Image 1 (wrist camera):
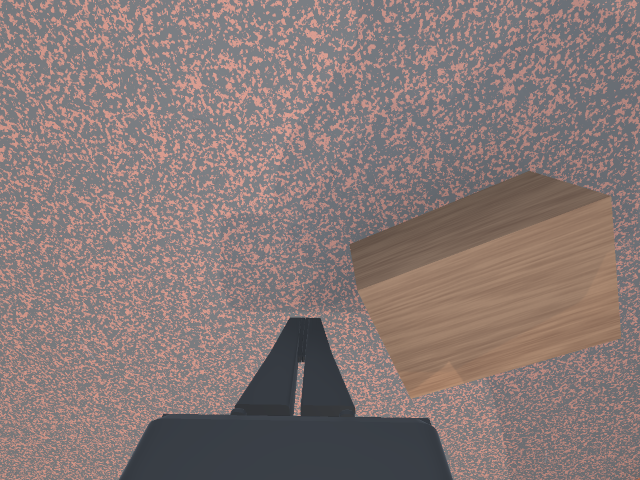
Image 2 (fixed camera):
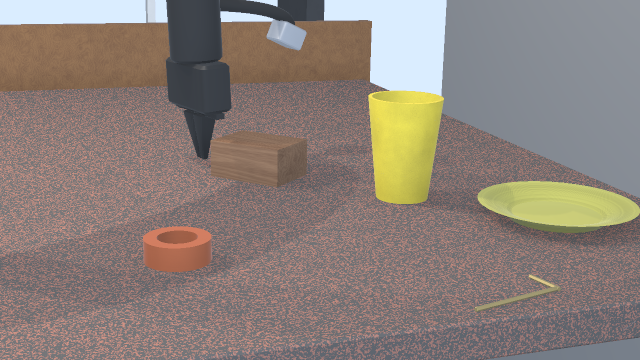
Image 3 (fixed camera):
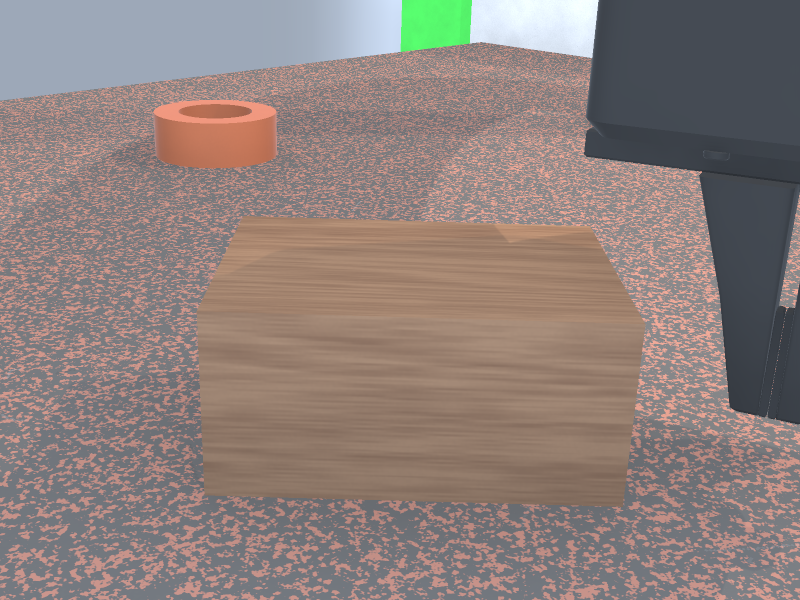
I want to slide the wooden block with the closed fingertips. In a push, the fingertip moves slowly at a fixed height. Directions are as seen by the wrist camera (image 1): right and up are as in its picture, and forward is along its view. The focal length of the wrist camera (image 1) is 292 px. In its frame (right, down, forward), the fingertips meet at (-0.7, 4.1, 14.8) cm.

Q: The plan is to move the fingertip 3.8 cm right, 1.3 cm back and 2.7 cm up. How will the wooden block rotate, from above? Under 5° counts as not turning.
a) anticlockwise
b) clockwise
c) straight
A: b

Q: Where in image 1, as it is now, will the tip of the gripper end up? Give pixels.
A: (387, 269)

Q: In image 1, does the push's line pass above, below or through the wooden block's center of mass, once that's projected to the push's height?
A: Above it
